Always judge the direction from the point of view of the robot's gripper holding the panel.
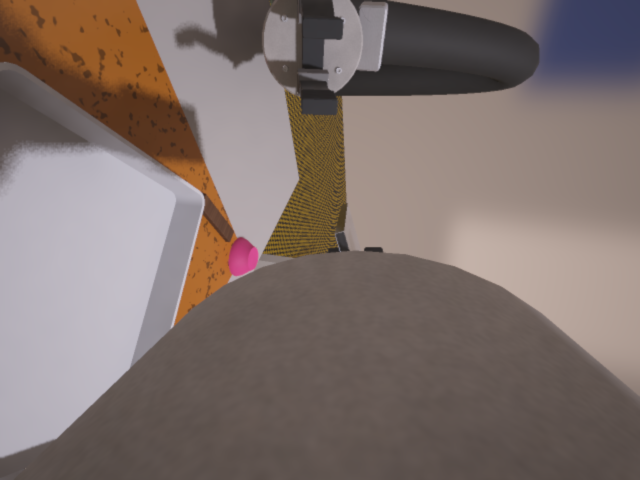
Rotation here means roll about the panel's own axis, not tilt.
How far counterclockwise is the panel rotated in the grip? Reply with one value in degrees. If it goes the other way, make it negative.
14

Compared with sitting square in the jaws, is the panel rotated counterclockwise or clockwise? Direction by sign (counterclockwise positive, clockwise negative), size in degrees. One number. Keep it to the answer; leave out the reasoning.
14
